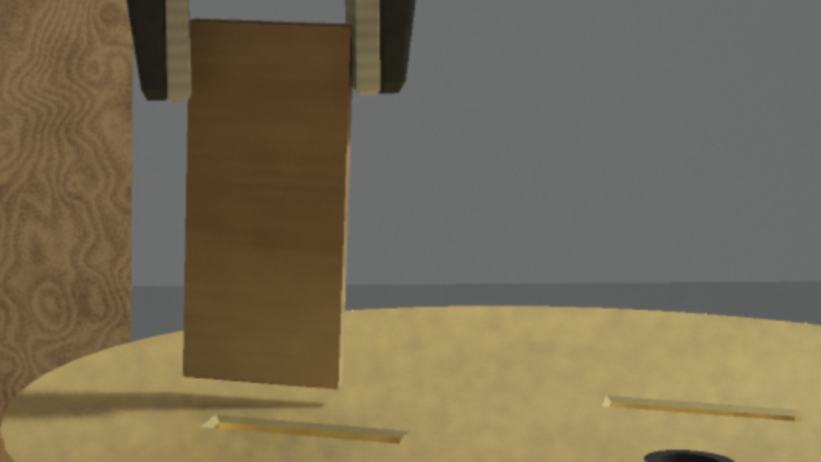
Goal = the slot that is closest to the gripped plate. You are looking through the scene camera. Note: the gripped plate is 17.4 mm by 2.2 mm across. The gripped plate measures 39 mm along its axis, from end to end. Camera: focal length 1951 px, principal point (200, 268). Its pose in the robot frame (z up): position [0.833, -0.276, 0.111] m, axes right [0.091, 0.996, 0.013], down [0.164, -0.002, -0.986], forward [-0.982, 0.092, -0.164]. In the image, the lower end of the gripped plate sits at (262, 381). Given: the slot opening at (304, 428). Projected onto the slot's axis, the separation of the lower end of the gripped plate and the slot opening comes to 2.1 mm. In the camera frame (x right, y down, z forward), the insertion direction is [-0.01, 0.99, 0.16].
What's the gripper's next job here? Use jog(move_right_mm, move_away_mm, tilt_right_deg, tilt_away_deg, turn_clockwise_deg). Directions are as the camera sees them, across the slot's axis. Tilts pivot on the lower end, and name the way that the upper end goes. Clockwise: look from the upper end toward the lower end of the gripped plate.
jog(4.7, -12.6, 0, 2, 2)
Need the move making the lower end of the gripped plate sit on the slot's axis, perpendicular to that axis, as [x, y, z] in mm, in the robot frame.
[13.1, 2.9, 0.0]
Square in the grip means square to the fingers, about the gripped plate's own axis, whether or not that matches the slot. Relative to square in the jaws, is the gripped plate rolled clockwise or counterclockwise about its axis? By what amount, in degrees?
16° clockwise
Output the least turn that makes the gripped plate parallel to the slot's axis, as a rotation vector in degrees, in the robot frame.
[0, -2, 0]
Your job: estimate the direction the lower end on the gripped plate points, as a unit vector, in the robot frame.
[-0.03, 0.00, -1.00]
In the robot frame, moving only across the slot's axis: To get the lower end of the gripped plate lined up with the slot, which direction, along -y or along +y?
+y
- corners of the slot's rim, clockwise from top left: (207, 425), (219, 416), (402, 431), (394, 442)
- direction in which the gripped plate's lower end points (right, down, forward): [-0.02, 0.98, 0.20]
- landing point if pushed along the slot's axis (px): (261, 399)
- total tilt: 2°
